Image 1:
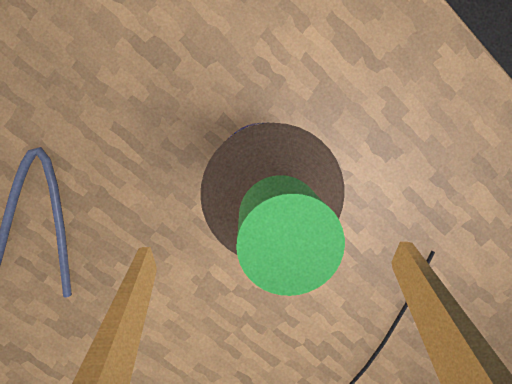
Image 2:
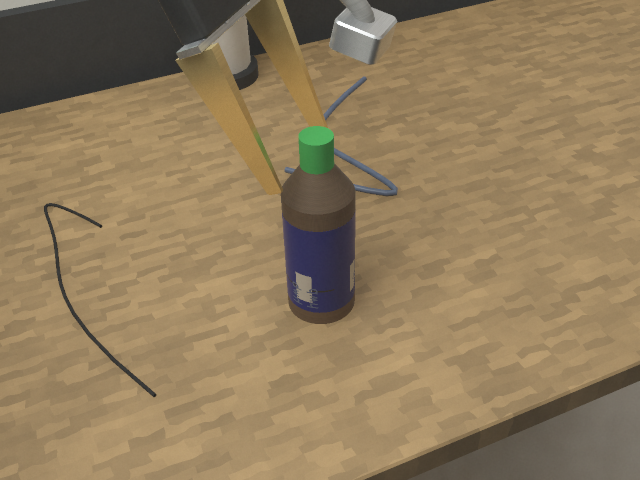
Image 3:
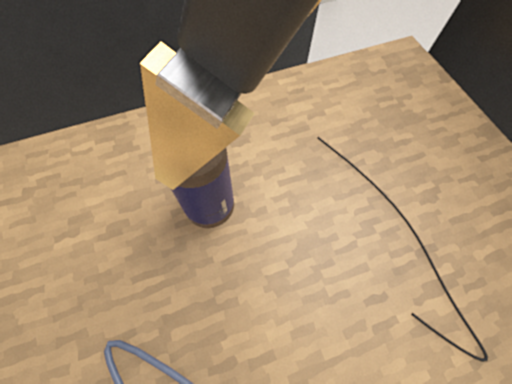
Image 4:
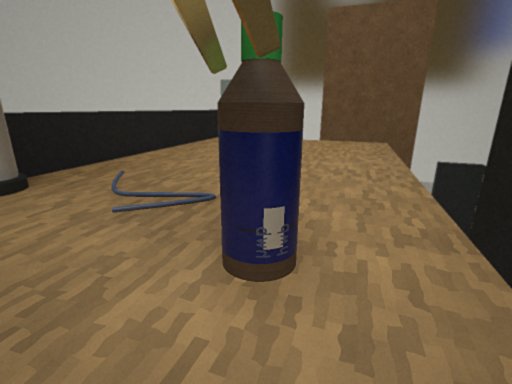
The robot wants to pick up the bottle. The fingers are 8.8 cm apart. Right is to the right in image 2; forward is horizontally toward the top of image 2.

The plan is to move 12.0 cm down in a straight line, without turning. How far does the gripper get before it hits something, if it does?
About 10.4 cm
